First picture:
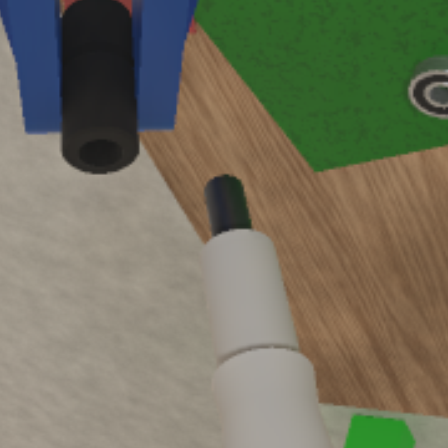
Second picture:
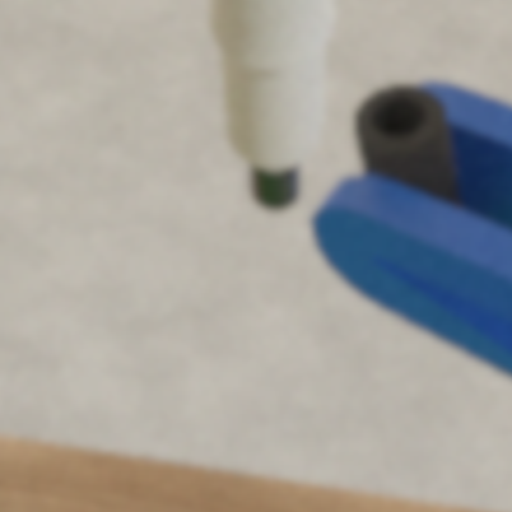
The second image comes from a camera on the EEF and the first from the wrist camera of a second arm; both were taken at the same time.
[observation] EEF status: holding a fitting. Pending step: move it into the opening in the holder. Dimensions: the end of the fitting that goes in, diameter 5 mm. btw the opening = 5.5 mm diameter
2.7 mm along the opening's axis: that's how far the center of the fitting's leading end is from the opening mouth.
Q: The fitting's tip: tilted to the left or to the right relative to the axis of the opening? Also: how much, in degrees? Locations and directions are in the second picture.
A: left, 7°

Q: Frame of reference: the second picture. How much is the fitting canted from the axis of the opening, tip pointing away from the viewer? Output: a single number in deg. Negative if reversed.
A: +9

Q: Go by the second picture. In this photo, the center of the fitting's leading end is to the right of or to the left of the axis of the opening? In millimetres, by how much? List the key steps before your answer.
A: Tip at [275, 190], opening at [399, 116]
Gap along the axis ≈ 2.7 mm
Pushed straight in, it lands at [280, 207]
Its miss has a component of 136.1 px to the left
Scale that way ≈ 10.03 px/mm
Offset = 136.1 / 10.03 = 13.6 mm
Final answer: left, 13.6 mm

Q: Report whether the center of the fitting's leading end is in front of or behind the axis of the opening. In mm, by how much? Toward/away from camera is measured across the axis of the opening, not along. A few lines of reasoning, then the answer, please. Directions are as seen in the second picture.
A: The second picture: tip at [275, 190], opening at [399, 116]
The first picture: tip at [223, 188], opening at [100, 153]
Let g be the gap along the axis, d the offset away from the second picture's camera, and s the offset to the right in the second picture
s ≈ -13.6 mm
In the second picture it looks -5.0 mm out along the axis: 0.65 g + 0.76 d + 0.04 s = -5.0
In the first picture it looks 15.2 mm across the axis (right is positive): -0.74 d - 0.68 s = 15.2
Solving: g = 2.5 mm, d = -8.0 mm
Final answer: in front, 8.0 mm
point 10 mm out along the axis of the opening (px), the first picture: [102, 221]
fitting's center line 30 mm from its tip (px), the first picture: [264, 389]
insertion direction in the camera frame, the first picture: [-0.02, -0.83, 0.56]
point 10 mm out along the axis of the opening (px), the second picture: [387, 50]
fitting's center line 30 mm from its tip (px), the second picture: [271, 9]
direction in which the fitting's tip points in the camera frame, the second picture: [0.03, 0.59, 0.80]
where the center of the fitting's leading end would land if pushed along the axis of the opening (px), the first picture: [221, 170]

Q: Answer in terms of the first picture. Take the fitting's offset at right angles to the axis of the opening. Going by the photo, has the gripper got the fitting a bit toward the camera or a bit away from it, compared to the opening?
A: A bit away from the camera, 5.6 mm.

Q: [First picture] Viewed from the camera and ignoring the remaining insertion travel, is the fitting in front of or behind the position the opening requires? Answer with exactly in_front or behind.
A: behind

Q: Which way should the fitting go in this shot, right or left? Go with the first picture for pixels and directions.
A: It should go left.
